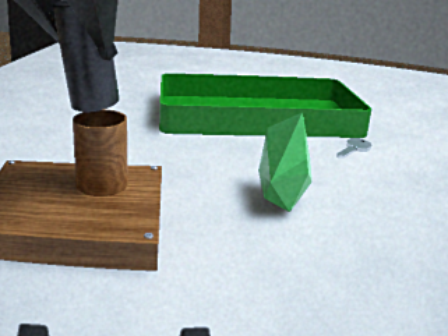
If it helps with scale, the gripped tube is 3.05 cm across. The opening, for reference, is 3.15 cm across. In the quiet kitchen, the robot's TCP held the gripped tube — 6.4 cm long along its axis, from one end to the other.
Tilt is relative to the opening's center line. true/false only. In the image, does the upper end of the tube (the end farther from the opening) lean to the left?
true
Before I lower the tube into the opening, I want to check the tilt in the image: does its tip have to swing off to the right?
No
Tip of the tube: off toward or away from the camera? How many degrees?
Away, 3°
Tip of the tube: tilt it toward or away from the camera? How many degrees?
Toward, 3°
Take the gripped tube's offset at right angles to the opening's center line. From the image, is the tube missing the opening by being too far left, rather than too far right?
Yes
